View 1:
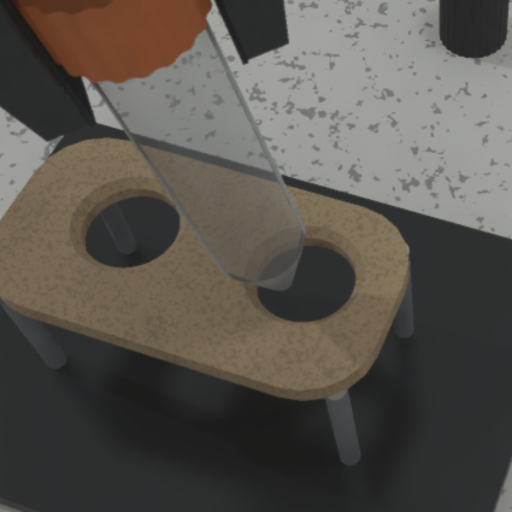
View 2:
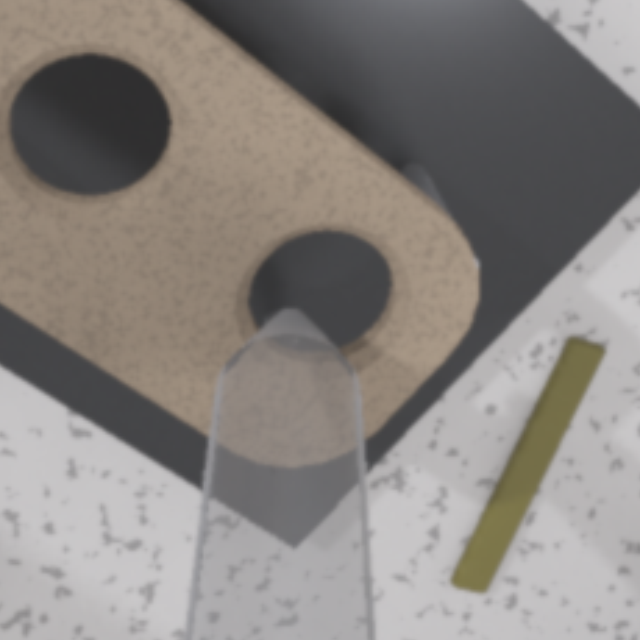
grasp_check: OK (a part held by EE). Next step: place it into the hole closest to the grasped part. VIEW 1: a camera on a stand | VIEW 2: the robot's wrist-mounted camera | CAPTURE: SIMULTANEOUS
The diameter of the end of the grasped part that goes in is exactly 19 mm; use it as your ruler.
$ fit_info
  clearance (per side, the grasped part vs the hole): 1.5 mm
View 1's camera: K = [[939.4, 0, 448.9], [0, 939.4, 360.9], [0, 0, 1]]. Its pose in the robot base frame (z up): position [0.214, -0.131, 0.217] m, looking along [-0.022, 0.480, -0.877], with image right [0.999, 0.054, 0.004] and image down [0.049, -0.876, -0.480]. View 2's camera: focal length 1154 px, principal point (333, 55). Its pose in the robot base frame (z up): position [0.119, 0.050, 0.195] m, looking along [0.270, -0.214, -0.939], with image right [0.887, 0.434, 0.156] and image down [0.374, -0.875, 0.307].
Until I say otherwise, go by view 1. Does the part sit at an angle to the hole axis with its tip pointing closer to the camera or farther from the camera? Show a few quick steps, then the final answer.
Tip at (281, 281)
50 mm back along its center line: (199, 137)
If it were straight, that would be at (236, 115)
The difference has a component of 12.1 px closer to the camera
At about 4.49 px/mm, that's 12.1 / 4.49 = 2.7 mm
Its back end leans asin(2.7 / 50) = 3° that way, so its tip points farther from the camera
So: Farther
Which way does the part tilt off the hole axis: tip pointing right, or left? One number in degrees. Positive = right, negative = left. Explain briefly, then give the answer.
Tip at (281, 281)
50 mm back along its center line: (199, 137)
If it were straight, that would be at (236, 115)
The difference has a component of 41.2 px left
At about 6.11 px/mm, that's 41.2 / 6.11 = 6.7 mm
Its back end leans asin(6.7 / 50) = 8° that way, so its tip points right
So: 8
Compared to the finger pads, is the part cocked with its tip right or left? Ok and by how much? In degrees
0°
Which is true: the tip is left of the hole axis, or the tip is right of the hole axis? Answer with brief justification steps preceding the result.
Tip at (281, 281), hole at (304, 274)
Gap along the axis ≈ 2.1 mm
Pushed straight in, it lands at (283, 286)
Its miss has a component of 23.5 px left
Scale that way ≈ 4.66 px/mm
Offset = 23.5 / 4.66 = 5.0 mm
So: Left
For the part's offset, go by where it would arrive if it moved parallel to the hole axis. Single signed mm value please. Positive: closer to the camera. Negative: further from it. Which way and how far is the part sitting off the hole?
1.9
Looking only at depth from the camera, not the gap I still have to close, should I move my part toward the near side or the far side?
Toward the far side.
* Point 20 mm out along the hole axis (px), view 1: (291, 217)
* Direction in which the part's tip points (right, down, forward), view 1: [0.11, 0.40, 0.91]
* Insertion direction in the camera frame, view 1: [0.00, 0.48, 0.88]
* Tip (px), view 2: (290, 322)
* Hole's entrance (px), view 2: (324, 304)
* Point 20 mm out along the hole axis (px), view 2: (347, 382)
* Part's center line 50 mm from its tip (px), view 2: (281, 593)
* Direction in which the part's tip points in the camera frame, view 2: [-0.02, -0.35, 0.94]
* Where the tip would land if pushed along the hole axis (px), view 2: (289, 315)
